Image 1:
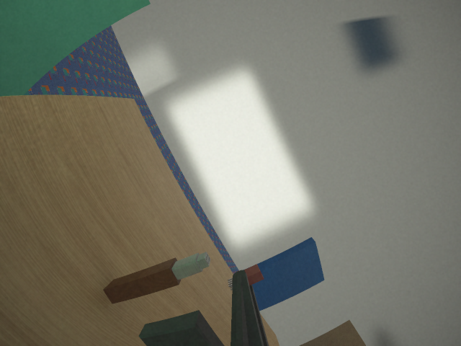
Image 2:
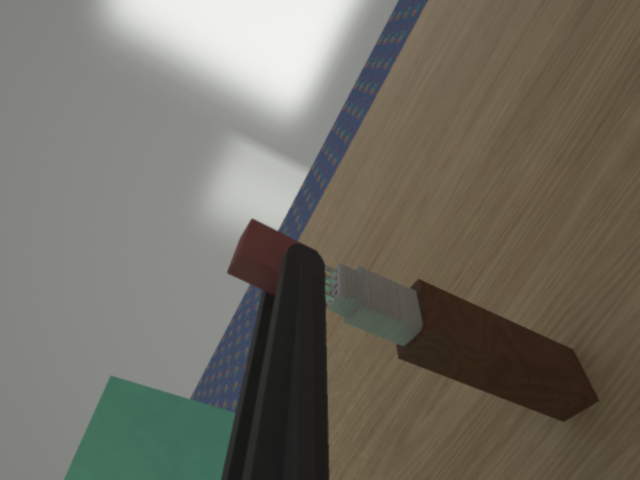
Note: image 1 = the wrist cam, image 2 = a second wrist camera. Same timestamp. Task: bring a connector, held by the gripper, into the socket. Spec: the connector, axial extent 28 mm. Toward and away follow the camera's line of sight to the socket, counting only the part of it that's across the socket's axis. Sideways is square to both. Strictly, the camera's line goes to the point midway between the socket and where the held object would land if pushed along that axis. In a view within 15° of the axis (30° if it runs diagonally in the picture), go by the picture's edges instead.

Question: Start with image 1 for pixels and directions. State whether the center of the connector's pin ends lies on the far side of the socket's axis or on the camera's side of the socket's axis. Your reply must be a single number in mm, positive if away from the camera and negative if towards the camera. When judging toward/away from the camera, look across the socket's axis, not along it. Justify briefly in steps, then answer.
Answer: Image 1: leading end at x=229, y=285, socket at x=207, y=258
Image 2: leading end at x=331, y=289, socket at x=333, y=285
Let g be the gap along the axis, d the offset away from image 1's camera, and s the offset downward in image 1
s ≈ 28.4 mm
In image 1 it looks 7.2 mm out along the axis: 0.97 g + 0.25 d - 0.02 s = 7.2
In image 2 it looks 1.1 mm across the axis (down is positive): -0.89 d - 0.45 s = 1.1
Solving: g = 12.0 mm, d = -15.6 mm
=> -15.6

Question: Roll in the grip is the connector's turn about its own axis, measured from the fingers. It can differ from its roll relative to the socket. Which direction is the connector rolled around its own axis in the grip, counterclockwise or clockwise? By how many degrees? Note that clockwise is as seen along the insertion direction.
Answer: 0 degrees

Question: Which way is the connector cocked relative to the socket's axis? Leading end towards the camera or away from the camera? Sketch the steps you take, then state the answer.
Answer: If it were straight, the connector would be seen about 78° from end-on
It's seen about 82° from end-on
Its back end leans 82 - 78 = 4° away from the camera, so its leading end points towards the camera
=> towards
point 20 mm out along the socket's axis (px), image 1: x=227, y=250
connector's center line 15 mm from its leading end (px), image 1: x=246, y=277
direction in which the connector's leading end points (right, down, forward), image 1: [-0.91, 0.42, -0.05]
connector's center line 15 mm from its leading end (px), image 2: x=282, y=265
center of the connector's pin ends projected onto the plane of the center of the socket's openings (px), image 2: x=368, y=304
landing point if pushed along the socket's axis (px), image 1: x=215, y=290

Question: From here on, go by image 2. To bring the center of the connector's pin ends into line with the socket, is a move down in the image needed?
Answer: no

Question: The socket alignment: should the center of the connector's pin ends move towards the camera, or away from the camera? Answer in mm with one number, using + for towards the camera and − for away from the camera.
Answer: -32.3

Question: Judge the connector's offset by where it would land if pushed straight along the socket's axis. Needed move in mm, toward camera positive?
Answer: -32.3 mm
